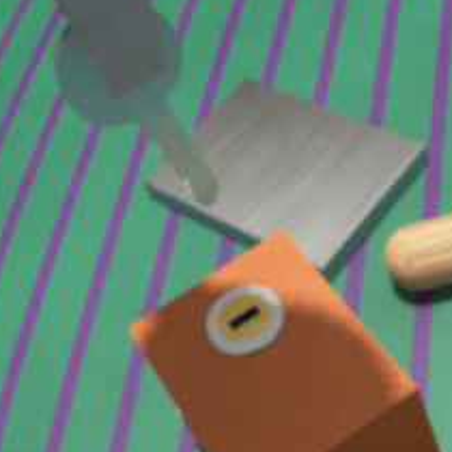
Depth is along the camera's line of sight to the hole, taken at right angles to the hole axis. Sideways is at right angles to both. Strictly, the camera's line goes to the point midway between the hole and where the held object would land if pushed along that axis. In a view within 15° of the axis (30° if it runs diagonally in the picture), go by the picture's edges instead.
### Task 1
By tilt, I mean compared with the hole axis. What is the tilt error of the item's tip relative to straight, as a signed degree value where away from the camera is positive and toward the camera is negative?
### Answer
-7°
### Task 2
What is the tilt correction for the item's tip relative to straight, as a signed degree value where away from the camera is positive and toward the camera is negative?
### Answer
+7°
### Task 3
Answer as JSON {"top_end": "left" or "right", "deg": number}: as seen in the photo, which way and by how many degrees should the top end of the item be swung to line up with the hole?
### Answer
{"top_end": "right", "deg": 7}
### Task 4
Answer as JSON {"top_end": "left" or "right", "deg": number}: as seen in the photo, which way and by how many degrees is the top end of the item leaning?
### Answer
{"top_end": "left", "deg": 7}
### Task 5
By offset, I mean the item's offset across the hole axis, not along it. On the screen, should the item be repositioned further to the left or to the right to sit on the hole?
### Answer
It should be repositioned further to the left.
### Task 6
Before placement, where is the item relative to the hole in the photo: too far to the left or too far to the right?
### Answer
It's too far to the right.
